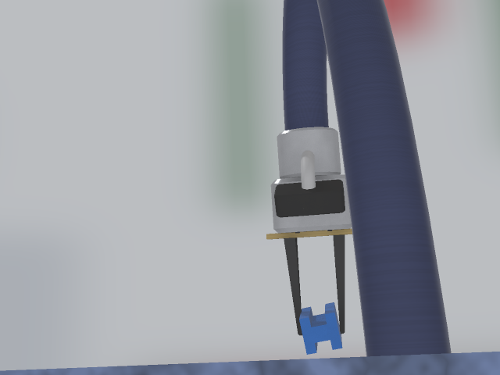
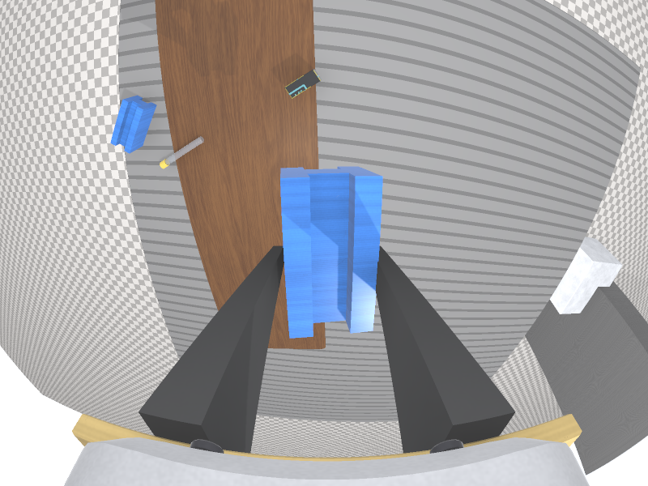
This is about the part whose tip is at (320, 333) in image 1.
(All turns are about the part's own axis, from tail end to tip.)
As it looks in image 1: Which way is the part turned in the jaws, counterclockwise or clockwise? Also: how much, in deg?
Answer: Counterclockwise, 8 deg
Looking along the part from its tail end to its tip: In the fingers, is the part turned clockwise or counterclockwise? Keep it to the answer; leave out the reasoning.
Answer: Clockwise
